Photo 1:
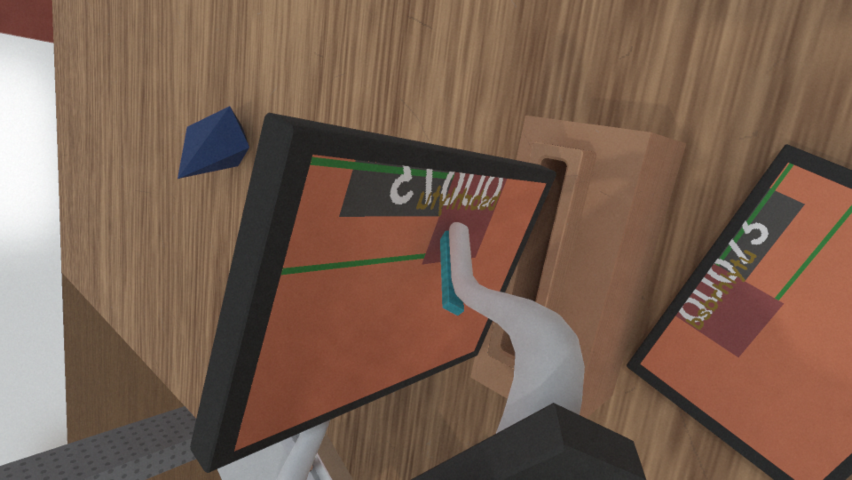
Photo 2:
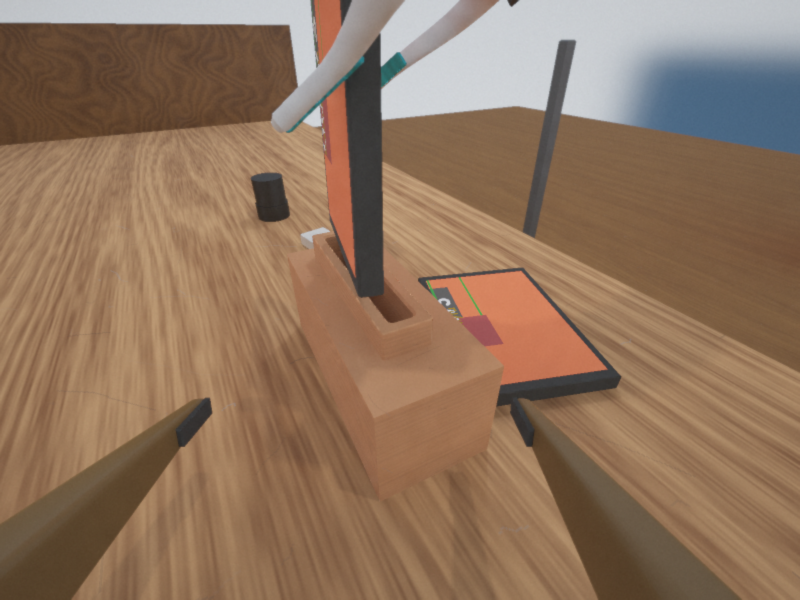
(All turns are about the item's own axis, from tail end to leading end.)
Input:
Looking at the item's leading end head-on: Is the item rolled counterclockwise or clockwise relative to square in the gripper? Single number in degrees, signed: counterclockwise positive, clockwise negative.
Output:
-28

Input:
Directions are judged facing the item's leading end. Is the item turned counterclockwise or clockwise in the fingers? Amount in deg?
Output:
Clockwise, 28 deg

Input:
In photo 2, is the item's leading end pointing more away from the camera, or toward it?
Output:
Away
